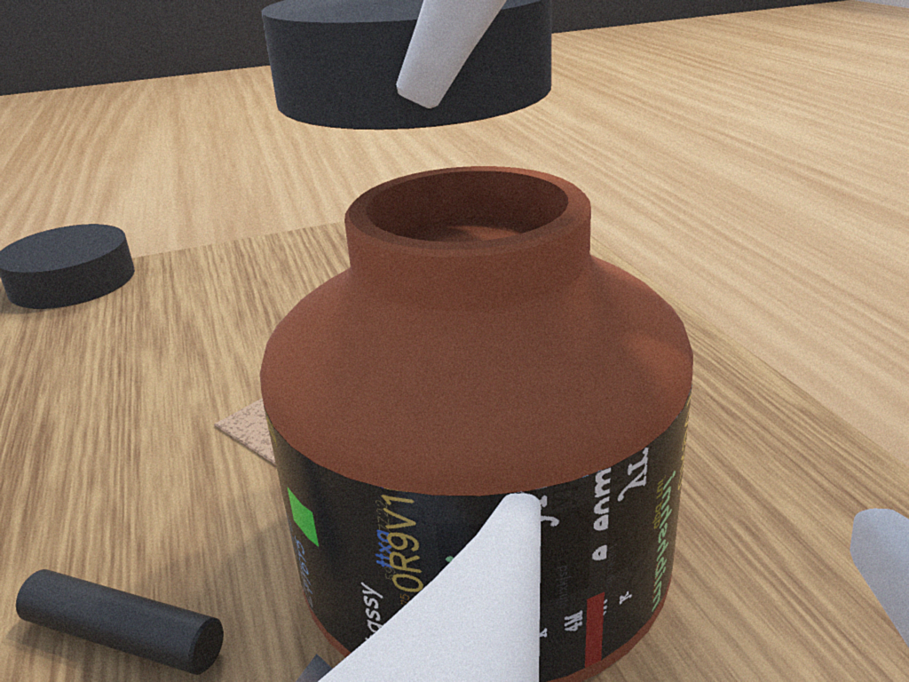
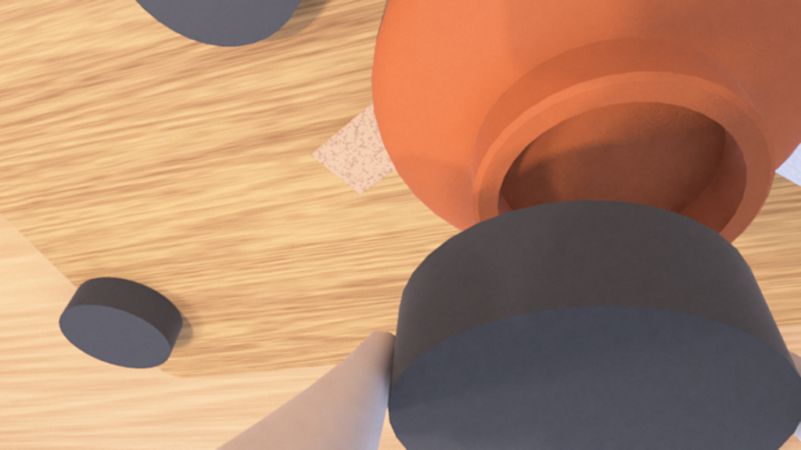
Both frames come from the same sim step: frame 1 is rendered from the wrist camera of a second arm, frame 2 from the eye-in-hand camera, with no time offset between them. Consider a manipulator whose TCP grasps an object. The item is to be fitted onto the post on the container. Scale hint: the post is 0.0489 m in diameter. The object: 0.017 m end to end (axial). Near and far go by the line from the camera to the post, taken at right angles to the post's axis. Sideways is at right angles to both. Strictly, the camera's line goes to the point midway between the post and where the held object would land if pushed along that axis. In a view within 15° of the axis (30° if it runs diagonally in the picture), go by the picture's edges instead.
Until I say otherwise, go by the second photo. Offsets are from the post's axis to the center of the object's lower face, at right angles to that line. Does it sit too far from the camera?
Yes.
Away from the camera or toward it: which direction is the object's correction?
Toward the camera.
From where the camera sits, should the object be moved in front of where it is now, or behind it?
in front
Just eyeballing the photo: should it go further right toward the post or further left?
It should go further right.
